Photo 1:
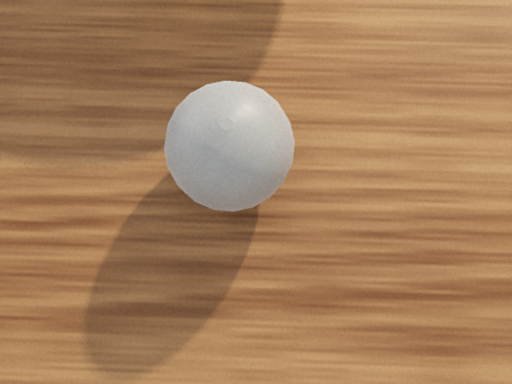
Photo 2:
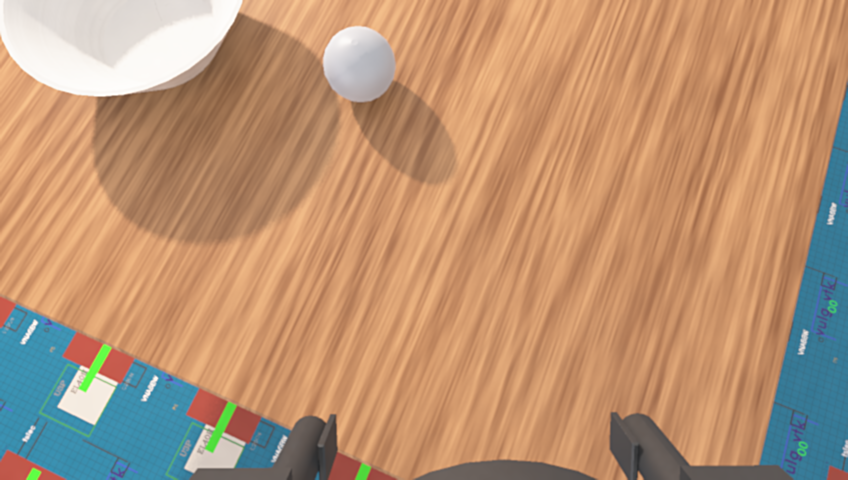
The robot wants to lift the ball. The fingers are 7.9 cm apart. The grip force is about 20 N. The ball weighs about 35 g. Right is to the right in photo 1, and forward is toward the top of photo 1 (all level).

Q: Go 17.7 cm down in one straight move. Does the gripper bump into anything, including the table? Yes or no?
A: Yes
